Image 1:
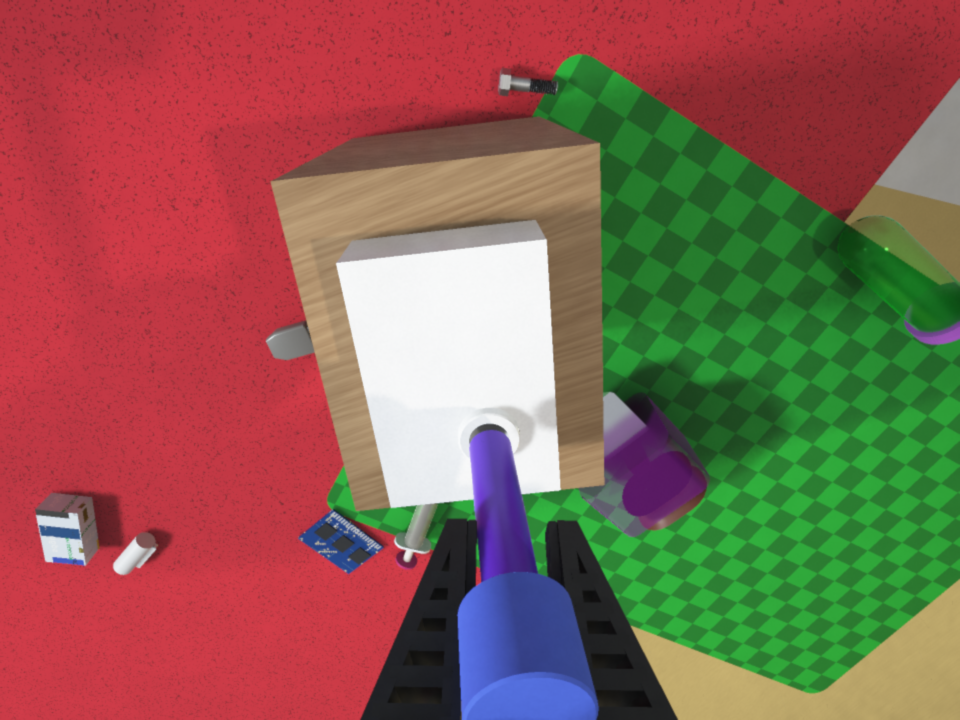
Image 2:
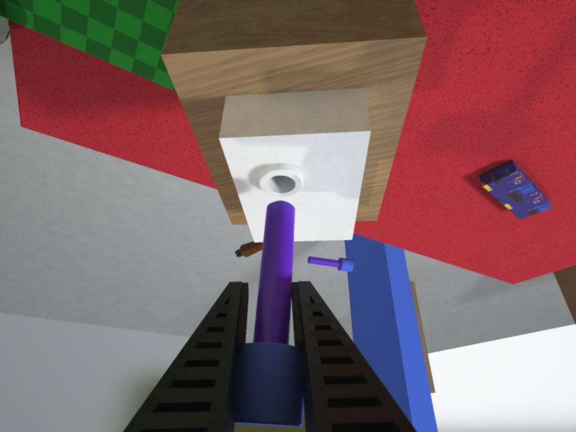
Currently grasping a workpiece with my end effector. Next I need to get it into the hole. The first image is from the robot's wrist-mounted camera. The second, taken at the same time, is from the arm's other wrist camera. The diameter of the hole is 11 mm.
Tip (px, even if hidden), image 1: (490, 445)
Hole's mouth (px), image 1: (489, 440)
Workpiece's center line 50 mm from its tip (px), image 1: (514, 608)
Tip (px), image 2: (281, 206)
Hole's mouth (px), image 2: (281, 184)
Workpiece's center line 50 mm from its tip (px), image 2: (270, 347)
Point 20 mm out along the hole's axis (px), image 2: (279, 230)
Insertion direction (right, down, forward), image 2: [0.01, -0.85, 0.53]
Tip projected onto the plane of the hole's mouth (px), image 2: (281, 190)
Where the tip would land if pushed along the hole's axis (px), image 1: (488, 429)

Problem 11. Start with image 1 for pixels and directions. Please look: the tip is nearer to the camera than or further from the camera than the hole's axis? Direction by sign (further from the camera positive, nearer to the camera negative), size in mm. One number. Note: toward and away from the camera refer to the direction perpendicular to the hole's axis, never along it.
-3.7

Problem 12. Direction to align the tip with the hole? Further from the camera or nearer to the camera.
Further

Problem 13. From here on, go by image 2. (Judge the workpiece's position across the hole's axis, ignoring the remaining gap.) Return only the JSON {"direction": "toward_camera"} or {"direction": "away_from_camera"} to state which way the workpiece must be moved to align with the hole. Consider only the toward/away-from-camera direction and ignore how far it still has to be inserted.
{"direction": "toward_camera"}

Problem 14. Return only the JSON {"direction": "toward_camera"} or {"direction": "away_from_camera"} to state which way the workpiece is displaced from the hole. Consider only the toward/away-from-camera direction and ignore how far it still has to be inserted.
{"direction": "away_from_camera"}
